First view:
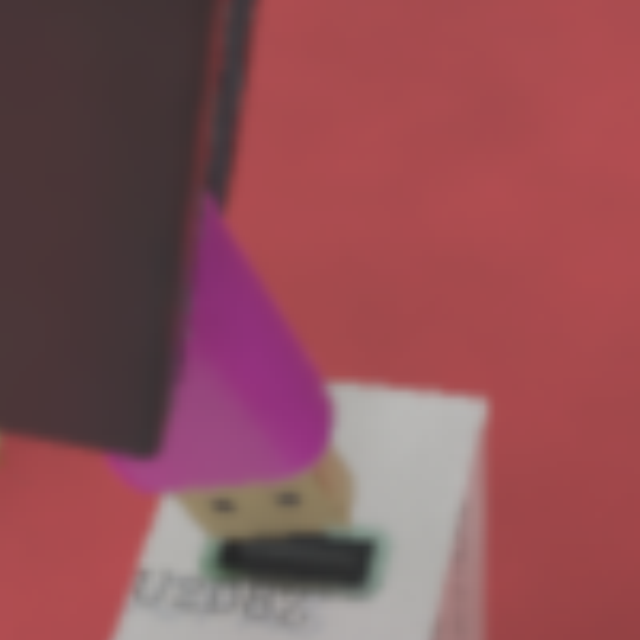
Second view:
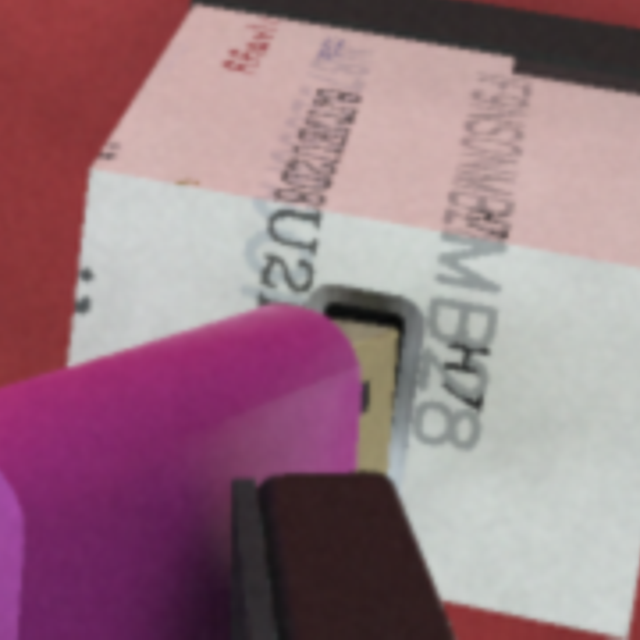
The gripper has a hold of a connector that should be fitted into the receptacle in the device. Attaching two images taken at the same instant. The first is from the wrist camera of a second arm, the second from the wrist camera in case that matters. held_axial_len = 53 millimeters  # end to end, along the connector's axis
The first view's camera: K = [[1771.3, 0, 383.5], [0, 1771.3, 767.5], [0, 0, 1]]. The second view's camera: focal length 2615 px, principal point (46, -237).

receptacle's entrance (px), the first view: (295, 554)
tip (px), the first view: (282, 508)
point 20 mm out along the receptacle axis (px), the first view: (272, 376)
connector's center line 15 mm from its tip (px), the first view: (210, 415)
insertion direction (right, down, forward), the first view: [0.04, 0.53, 0.85]
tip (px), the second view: (357, 421)
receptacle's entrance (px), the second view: (353, 400)
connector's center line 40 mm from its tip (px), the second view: (75, 550)
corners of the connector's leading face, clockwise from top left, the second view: (330, 318), (399, 329), (385, 525), (317, 512)
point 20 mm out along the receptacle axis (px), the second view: (314, 545)
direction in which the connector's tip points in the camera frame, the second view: [0.45, 0.07, 0.89]
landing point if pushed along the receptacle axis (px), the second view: (365, 390)
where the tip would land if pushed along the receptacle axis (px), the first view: (287, 546)
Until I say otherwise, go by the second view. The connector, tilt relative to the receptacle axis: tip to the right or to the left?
right
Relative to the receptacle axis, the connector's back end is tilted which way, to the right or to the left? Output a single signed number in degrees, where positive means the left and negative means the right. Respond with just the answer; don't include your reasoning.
17
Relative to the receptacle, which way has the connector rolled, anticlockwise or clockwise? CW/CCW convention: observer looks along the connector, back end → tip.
anticlockwise
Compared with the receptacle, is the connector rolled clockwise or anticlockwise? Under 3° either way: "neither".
anticlockwise
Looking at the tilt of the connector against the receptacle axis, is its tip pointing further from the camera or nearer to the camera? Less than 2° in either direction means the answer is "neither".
further
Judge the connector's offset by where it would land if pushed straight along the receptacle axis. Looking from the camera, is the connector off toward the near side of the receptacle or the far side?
Near side
